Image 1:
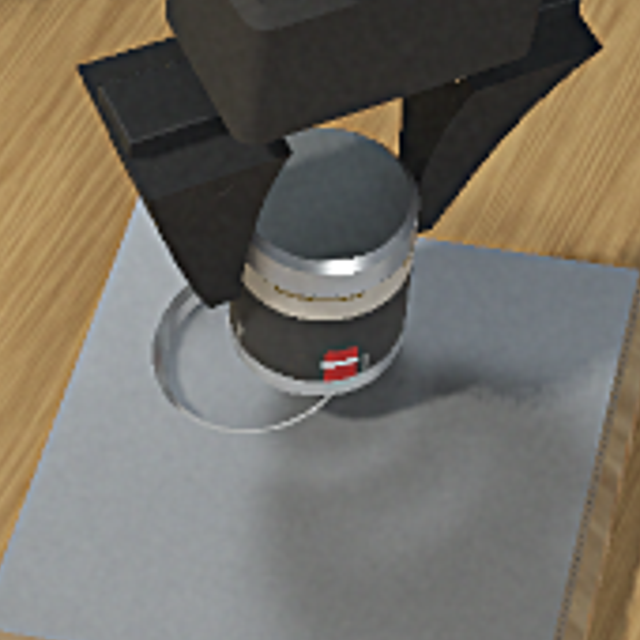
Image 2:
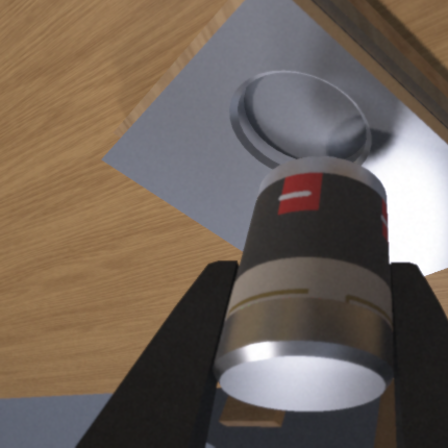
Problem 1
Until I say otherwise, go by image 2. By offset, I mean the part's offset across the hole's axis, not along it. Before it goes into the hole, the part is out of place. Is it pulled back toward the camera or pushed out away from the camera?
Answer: Pushed out
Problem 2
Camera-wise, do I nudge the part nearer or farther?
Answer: nearer
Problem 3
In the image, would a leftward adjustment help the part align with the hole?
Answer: Yes
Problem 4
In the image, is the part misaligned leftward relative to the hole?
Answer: No
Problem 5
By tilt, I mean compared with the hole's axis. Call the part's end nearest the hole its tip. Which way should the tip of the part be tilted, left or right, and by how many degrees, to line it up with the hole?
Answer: Right, 10.4 degrees
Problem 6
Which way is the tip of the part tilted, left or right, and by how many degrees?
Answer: Left, 10.4 degrees
